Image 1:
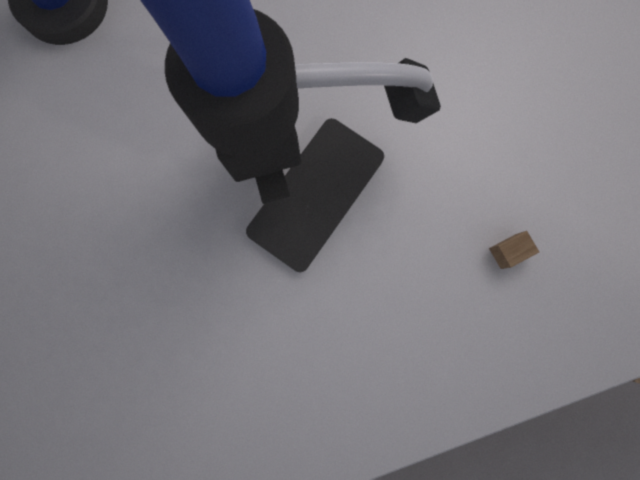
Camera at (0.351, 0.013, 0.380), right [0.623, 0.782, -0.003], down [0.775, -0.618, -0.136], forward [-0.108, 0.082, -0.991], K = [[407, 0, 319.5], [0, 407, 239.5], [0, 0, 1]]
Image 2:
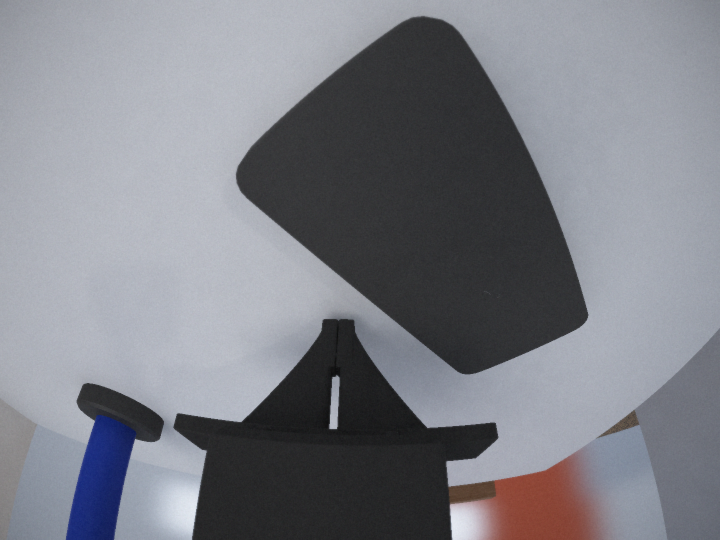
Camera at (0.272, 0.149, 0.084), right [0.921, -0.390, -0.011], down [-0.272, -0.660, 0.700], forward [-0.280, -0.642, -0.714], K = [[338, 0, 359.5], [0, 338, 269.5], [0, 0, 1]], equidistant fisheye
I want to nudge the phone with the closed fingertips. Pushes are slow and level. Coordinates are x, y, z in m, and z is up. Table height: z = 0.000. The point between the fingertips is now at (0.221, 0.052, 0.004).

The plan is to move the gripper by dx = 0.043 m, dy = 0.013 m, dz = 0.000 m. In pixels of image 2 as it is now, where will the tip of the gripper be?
(436, 274)

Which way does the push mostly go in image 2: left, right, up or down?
right

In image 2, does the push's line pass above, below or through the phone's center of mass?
Through it

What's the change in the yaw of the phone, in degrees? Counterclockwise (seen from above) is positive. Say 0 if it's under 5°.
0

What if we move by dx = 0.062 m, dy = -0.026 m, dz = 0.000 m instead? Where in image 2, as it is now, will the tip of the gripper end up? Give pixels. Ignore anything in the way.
(498, 323)

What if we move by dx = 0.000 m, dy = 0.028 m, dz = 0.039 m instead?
(287, 381)
